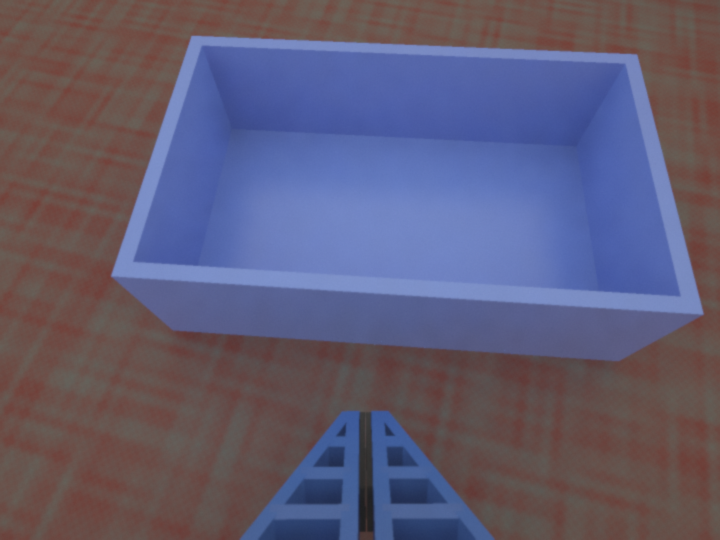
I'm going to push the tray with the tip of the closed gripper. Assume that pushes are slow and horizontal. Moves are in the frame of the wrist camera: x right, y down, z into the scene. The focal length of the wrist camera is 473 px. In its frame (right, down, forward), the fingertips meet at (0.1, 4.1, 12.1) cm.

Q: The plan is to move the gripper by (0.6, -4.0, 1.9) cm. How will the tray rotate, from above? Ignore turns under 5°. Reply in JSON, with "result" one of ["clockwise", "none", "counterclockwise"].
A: {"result": "none"}
